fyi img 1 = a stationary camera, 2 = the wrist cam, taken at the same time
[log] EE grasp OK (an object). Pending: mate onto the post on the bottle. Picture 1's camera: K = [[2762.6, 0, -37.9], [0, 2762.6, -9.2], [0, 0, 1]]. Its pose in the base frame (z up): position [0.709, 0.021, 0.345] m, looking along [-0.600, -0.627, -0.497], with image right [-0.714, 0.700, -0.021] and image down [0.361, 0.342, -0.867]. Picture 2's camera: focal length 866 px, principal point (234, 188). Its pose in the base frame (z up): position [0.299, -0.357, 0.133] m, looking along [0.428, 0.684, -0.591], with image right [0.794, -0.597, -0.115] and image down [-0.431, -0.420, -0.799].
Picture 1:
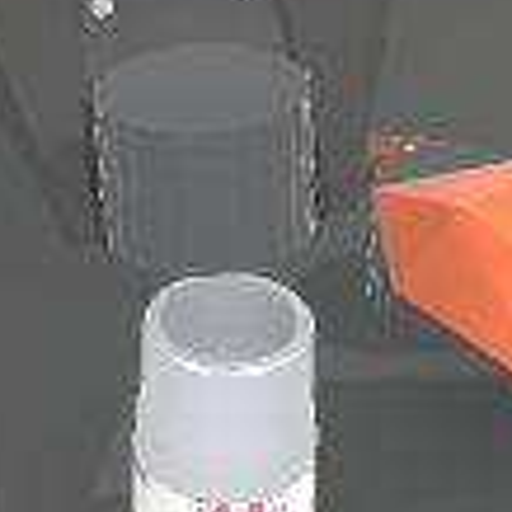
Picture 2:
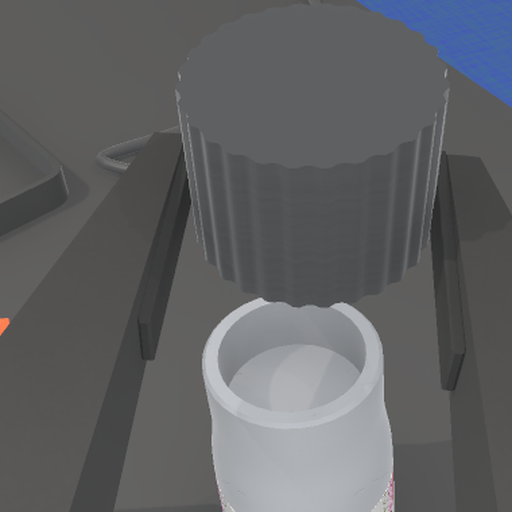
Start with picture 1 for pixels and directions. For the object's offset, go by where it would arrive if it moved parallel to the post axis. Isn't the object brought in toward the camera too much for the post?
Yes
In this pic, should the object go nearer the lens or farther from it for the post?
Farther
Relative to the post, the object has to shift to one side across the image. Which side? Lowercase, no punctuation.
right
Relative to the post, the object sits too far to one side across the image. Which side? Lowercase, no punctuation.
left
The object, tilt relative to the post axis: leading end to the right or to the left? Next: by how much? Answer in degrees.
4° right
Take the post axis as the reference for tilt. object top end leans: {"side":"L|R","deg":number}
{"side":"L","deg":4}
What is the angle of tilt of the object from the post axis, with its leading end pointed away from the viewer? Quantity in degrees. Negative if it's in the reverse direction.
-7
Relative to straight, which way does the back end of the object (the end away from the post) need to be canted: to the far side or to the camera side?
Camera side
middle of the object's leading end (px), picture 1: (209, 226)
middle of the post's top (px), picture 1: (229, 319)
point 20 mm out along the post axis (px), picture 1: (231, 237)
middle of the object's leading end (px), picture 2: (311, 215)
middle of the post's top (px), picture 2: (291, 352)
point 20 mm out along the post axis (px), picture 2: (282, 273)
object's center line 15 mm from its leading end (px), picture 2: (311, 150)
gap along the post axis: 27.4 mm
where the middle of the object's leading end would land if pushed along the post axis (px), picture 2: (320, 326)
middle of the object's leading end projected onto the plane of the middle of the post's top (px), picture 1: (205, 340)
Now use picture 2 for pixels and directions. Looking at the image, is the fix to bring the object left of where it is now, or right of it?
The fix is to bring it left.
